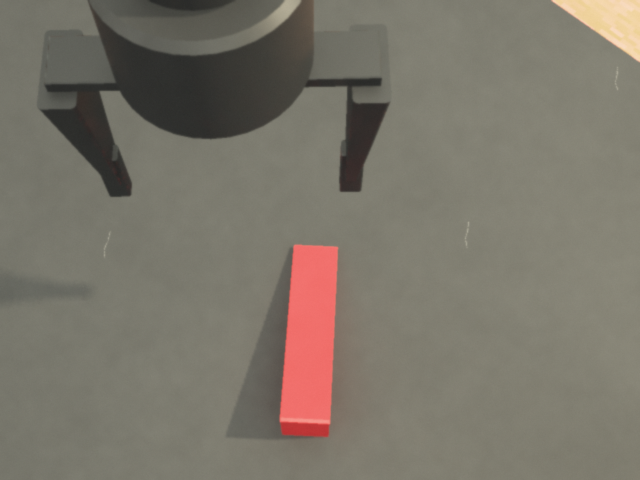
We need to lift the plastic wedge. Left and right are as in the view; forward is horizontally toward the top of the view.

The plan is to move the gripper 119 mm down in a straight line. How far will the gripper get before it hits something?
All the way
